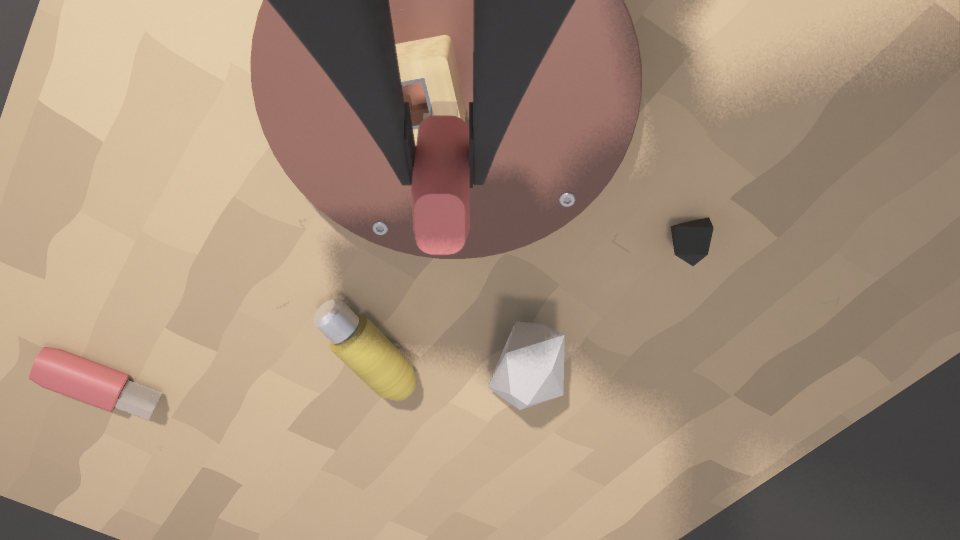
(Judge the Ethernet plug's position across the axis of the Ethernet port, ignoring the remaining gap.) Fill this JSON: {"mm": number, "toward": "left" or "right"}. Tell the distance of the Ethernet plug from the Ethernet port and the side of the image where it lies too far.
{"mm": 9.0, "toward": "right"}
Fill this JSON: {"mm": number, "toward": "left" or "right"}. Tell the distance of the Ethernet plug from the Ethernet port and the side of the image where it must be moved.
{"mm": 9.0, "toward": "left"}
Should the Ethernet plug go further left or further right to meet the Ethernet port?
left
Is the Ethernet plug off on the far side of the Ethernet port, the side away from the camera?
No
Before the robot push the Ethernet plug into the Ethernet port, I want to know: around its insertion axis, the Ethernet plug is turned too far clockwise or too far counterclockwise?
Too far clockwise
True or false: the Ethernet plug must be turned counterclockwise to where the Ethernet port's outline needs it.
True
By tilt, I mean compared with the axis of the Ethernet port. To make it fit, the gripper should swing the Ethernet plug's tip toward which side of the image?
Right
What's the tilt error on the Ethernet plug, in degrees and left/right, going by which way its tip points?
2° left
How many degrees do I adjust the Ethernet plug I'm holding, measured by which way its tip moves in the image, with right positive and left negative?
2°
